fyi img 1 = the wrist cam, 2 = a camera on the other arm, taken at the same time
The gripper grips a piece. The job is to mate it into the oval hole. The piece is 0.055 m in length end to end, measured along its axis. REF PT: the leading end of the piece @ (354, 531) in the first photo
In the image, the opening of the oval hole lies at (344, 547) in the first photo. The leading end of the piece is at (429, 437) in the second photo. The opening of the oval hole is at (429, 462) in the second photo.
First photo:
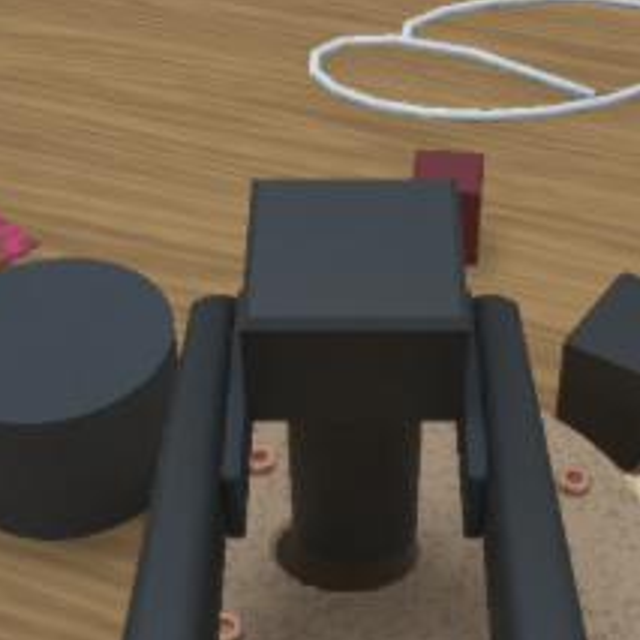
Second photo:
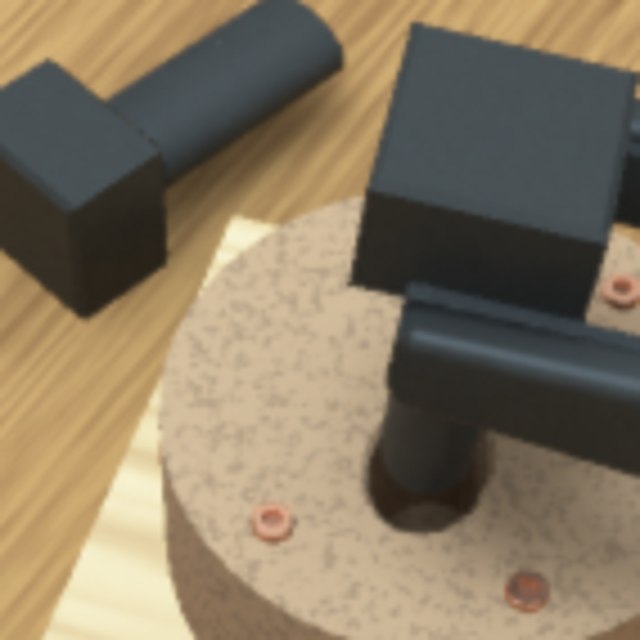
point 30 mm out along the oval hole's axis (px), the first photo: (340, 394)
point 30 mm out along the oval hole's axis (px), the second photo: (442, 304)
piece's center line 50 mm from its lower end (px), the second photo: (499, 158)
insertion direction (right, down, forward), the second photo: [0.00, 0.62, 0.78]
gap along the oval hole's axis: 3 mm
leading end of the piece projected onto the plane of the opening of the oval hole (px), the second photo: (428, 452)
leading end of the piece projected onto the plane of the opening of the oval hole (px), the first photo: (354, 545)
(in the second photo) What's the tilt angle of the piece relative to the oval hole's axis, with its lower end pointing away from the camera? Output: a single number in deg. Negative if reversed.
0
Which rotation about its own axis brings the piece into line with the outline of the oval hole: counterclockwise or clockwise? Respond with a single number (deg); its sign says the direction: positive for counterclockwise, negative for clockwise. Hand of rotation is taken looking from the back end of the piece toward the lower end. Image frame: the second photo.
-6
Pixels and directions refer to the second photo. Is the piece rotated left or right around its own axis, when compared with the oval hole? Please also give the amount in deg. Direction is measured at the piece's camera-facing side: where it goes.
right, 6 degrees
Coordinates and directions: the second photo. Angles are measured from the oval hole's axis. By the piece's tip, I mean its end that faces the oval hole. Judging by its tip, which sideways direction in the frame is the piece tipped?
Left
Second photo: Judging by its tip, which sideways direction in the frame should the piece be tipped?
Right
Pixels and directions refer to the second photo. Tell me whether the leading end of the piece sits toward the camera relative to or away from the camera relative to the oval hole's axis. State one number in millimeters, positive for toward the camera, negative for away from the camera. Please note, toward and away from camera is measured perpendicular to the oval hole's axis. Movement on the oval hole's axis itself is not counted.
-1
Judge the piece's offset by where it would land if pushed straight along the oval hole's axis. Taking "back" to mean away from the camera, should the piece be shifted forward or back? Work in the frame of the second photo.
forward
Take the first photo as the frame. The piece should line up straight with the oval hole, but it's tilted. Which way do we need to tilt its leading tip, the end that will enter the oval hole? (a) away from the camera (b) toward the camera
b
